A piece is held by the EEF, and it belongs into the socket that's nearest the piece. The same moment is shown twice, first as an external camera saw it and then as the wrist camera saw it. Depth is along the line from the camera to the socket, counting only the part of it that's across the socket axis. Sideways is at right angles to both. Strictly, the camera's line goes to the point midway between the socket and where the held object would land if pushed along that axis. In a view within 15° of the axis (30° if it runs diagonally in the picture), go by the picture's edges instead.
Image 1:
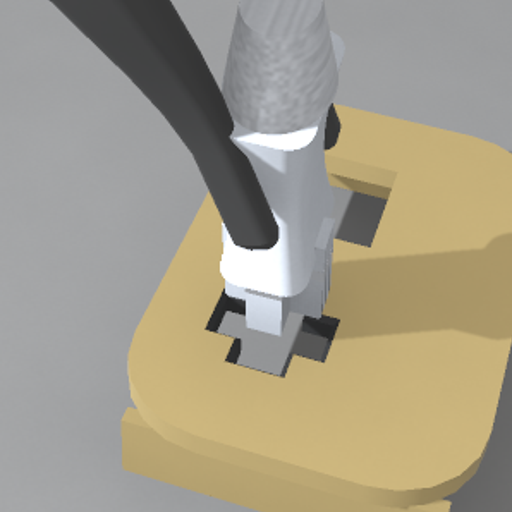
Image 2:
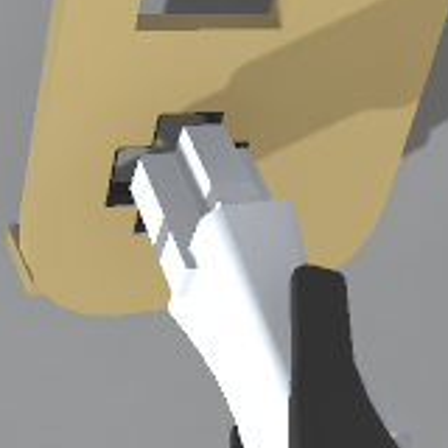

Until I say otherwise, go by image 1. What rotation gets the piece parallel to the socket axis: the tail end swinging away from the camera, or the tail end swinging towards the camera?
Away
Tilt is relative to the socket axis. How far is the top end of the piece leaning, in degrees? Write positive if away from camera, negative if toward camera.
-11°
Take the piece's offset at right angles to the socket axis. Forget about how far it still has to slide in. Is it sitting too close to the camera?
No
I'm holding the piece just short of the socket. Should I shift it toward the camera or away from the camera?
I should shift it toward the camera.
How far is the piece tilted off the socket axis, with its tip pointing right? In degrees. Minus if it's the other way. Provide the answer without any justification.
3
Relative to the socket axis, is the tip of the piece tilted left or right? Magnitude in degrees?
3 degrees right
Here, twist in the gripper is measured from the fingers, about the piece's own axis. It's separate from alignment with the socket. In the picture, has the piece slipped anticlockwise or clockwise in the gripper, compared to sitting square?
anticlockwise
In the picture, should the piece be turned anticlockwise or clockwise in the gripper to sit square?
clockwise
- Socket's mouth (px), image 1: (273, 324)
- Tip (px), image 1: (277, 293)
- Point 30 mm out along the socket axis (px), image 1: (284, 197)
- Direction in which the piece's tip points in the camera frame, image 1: [0.01, 0.61, 0.80]
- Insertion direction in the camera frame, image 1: [-0.05, 0.74, 0.67]
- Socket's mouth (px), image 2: (178, 173)
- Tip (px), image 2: (188, 165)
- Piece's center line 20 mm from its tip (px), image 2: (235, 269)
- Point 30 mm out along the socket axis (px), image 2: (259, 301)
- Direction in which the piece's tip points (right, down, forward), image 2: [-0.38, -0.69, 0.62]
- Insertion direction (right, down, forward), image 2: [-0.44, -0.53, 0.73]
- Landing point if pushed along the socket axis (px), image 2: (179, 151)
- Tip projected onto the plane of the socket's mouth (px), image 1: (276, 307)
